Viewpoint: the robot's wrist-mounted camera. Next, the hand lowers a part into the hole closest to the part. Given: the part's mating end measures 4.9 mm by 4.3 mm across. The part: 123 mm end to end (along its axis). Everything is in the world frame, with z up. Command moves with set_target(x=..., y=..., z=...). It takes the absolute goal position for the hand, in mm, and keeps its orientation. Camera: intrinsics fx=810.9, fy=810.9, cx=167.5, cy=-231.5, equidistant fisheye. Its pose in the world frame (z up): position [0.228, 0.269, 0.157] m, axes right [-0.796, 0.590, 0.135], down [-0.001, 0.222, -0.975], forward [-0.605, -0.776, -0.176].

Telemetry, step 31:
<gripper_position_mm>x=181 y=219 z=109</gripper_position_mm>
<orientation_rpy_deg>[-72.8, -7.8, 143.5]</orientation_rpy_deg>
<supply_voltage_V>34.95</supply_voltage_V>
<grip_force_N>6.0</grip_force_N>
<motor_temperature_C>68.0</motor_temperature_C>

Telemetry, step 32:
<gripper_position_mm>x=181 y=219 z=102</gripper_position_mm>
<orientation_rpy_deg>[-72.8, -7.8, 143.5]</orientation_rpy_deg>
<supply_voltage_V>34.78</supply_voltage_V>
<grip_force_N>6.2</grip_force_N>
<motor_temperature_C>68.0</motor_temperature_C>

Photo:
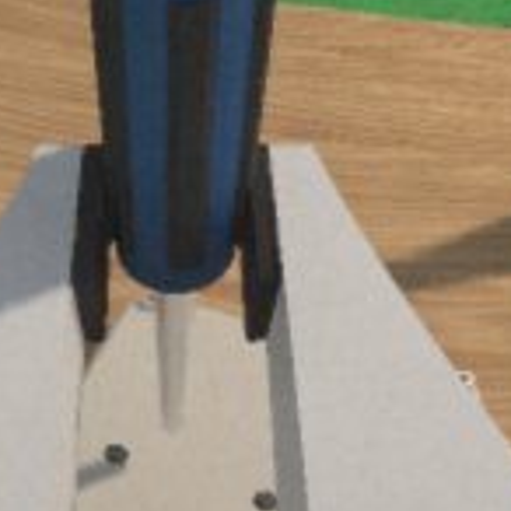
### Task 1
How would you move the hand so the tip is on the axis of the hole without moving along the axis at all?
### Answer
set_target(x=189, y=214, z=102)

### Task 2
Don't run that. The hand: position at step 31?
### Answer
x=181 y=219 z=109
